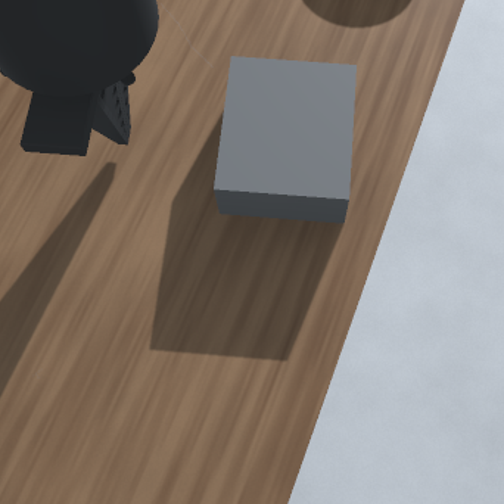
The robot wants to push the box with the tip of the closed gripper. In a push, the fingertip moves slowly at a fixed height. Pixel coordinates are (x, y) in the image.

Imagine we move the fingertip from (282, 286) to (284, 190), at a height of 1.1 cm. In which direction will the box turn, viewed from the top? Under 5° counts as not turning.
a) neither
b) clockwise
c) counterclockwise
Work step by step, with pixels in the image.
In the image, it goes mostly up.
The center of mass is at (287, 139).
The push's line passes through the center of mass.
Pushing up, through the center of mass, slides it with almost no turn.
Answer: a
